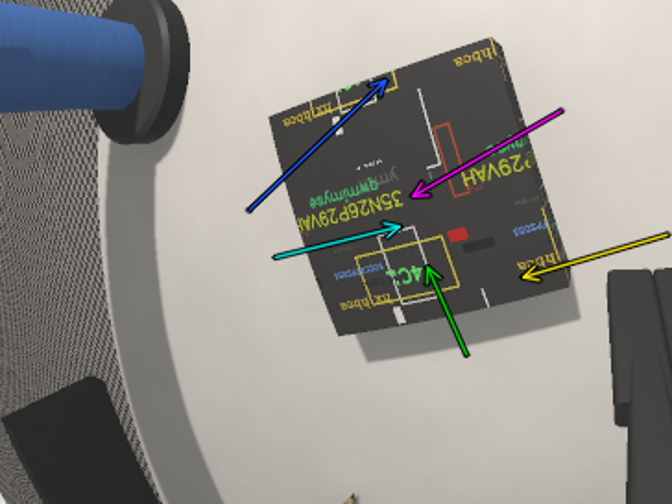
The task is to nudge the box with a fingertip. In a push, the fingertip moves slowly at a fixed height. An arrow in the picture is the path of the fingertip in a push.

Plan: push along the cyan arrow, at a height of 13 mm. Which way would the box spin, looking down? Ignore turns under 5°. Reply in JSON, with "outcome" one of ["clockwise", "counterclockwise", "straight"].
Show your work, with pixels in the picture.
The push goes from (274, 257) to (399, 226).
In the picture, it goes mostly right.
The center of mass is at (413, 196).
The push's line passes below the center of mass.
Pushing right, below the center of mass, turns it counterclockwise.
Answer: {"outcome": "counterclockwise"}
